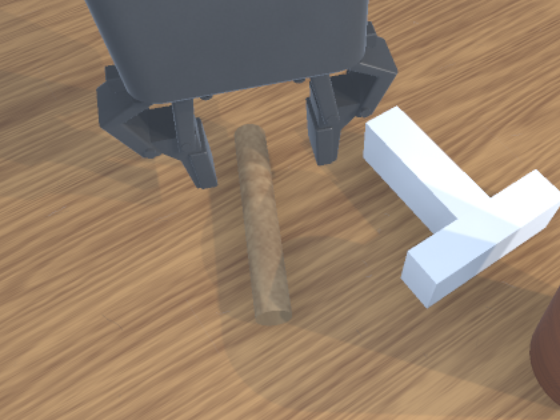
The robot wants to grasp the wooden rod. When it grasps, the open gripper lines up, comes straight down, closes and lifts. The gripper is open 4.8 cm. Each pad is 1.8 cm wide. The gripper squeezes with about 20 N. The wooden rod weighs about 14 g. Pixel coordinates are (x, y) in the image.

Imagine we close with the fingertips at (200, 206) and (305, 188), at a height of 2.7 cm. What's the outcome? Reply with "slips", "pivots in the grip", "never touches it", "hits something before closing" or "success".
never touches it
